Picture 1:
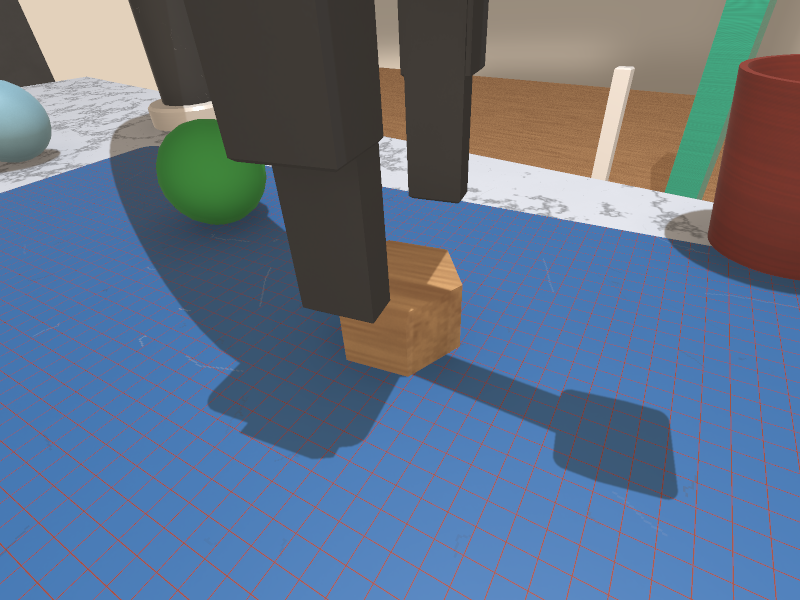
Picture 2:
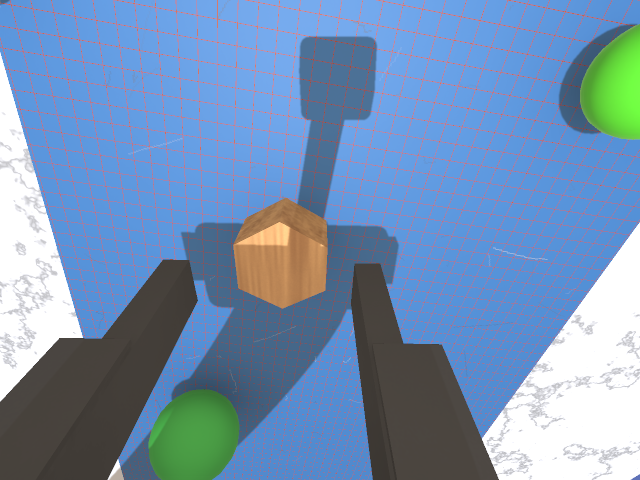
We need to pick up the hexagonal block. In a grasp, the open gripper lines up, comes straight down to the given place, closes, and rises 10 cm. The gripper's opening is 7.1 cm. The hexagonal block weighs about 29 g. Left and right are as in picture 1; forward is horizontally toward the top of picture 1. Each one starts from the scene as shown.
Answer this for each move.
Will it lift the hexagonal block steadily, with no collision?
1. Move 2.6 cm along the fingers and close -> Yes.
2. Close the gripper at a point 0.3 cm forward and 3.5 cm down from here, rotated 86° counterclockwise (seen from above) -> Yes.
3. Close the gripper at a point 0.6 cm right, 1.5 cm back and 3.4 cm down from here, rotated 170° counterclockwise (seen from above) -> Yes.
